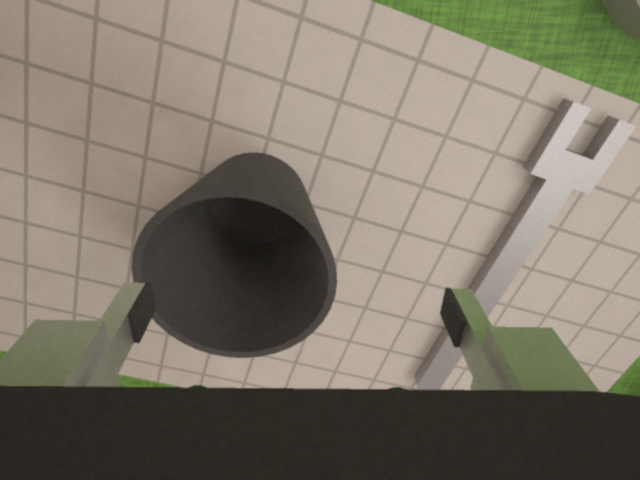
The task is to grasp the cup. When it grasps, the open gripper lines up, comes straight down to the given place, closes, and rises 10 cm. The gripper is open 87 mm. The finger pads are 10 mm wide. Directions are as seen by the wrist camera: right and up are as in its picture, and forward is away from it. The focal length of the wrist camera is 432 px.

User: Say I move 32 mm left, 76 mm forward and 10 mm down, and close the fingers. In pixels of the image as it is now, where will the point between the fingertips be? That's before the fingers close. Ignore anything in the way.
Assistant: [240, 297]

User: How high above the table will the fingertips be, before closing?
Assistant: 57 mm

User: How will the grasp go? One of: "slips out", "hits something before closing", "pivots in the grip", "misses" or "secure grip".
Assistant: secure grip
